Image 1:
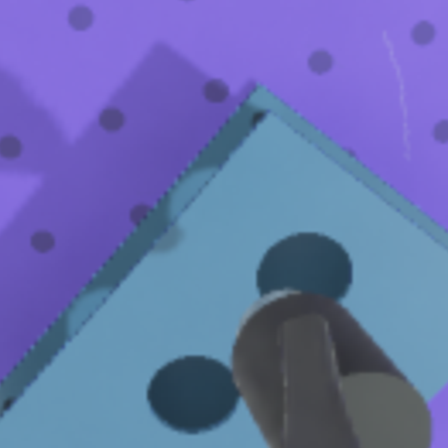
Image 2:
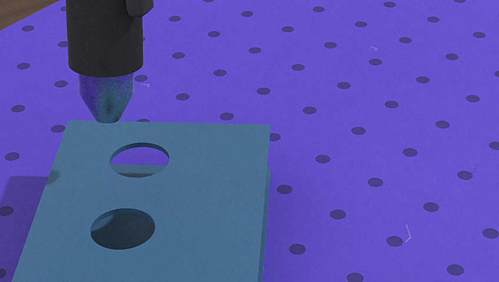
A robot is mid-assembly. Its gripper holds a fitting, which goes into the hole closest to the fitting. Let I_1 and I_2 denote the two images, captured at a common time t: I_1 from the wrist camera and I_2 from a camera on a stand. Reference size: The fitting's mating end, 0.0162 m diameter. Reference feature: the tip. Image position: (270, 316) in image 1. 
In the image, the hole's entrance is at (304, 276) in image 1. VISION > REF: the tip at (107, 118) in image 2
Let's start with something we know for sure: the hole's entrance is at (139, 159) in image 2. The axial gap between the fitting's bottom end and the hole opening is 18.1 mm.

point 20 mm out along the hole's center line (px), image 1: (320, 327)
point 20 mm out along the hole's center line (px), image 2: (134, 105)
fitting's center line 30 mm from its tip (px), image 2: (104, 22)
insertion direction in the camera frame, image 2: [0.02, 0.82, 0.58]
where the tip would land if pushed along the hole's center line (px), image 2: (113, 167)
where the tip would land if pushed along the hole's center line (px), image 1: (260, 271)
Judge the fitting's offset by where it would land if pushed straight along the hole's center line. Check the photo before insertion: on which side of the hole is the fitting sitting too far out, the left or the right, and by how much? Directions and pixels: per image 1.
The left, 8 mm
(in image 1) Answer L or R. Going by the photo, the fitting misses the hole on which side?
L
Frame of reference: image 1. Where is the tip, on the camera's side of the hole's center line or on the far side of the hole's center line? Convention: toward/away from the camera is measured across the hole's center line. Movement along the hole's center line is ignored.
camera's side
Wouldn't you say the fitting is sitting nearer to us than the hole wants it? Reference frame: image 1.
Yes
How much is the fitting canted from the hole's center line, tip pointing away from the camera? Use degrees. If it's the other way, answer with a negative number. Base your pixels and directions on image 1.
+4
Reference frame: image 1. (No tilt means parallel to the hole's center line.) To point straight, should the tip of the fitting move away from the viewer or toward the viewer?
toward
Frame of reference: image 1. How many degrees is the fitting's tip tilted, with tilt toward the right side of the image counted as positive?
-9°
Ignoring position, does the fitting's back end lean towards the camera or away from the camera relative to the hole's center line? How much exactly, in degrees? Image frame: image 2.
away, 9°
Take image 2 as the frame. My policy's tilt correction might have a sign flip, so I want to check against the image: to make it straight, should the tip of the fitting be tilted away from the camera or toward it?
The tip should be tilted away from the camera.
